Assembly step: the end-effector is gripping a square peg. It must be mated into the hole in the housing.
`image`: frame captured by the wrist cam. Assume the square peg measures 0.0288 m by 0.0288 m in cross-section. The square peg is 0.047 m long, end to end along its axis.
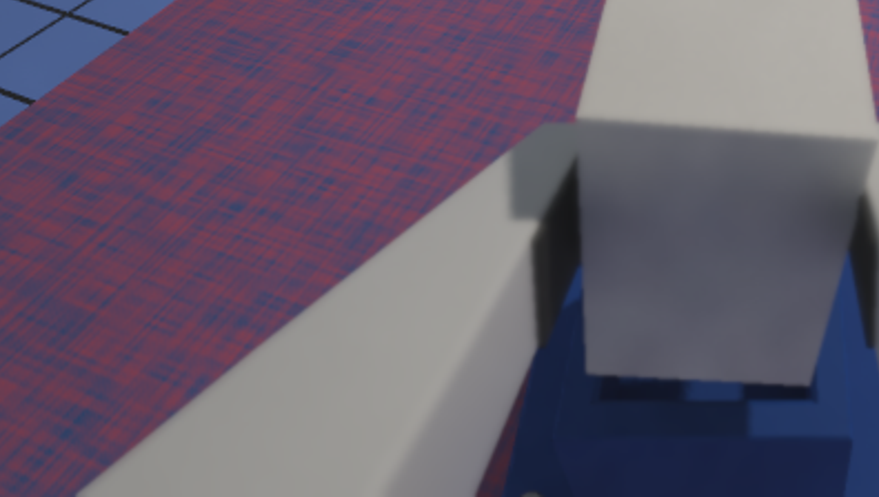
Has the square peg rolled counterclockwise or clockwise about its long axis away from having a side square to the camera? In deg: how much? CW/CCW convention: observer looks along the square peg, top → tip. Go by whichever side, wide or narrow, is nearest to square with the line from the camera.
counterclockwise, 2°

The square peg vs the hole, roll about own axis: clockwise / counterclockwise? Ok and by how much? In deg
0°

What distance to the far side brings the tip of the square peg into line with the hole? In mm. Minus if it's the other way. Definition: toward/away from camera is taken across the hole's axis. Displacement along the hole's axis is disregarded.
4

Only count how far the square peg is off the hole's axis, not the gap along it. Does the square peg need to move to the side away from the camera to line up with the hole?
Yes

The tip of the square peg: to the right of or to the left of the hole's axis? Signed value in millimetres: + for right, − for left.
-1

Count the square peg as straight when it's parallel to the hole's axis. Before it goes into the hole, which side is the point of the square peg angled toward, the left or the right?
It's angled toward the left.

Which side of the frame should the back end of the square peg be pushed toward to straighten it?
Left

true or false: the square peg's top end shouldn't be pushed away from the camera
true

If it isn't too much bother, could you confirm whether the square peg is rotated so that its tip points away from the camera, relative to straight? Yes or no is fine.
No
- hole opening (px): (710, 296)
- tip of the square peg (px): (705, 279)
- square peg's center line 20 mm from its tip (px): (715, 189)
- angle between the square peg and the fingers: 65°
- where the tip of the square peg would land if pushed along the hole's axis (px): (709, 323)
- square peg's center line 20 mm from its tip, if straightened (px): (698, 194)
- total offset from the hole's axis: 4 mm
